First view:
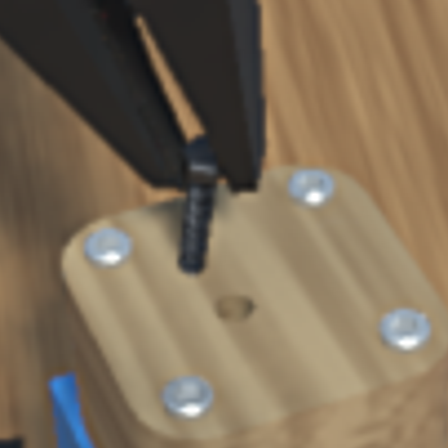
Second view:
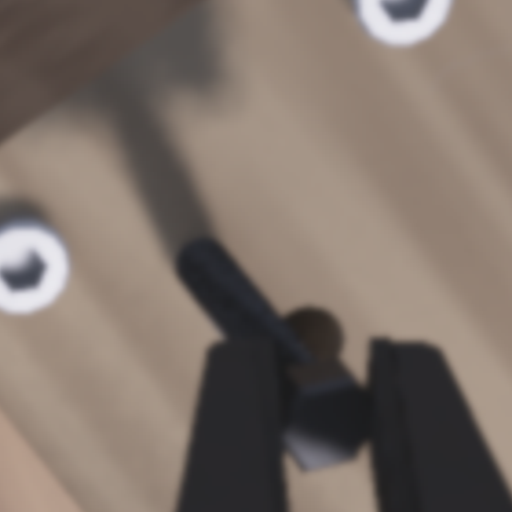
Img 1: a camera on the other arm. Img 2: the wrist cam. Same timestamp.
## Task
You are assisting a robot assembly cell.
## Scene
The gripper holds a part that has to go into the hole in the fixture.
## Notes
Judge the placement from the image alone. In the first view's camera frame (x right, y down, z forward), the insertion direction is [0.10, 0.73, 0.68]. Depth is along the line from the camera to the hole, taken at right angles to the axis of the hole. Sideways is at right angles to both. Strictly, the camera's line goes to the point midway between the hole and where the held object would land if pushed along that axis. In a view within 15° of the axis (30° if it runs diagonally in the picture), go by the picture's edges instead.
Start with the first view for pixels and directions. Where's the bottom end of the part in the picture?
(191, 265)
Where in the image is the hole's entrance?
(234, 308)
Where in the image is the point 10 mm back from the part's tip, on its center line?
(200, 200)
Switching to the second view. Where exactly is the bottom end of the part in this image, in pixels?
(199, 261)
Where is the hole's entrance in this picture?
(306, 342)
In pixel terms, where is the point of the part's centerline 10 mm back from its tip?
(274, 355)
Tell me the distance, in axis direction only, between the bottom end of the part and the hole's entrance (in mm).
0
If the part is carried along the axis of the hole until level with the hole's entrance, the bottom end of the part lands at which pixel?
(198, 258)
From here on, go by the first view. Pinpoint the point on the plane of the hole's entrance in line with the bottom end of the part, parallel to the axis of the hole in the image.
(191, 268)
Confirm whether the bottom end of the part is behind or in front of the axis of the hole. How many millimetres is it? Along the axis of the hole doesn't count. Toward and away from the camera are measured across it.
6 mm behind
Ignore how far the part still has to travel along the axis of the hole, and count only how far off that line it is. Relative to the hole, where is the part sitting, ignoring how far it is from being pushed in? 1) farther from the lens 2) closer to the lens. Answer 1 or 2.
1
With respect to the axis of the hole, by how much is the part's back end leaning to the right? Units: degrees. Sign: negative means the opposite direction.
8
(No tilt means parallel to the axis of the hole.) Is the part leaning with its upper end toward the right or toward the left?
Its upper end is leaning toward the right.
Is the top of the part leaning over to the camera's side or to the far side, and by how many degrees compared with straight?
To the camera's side, 7 degrees.
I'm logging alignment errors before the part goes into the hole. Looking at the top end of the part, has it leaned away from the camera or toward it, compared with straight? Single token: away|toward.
toward
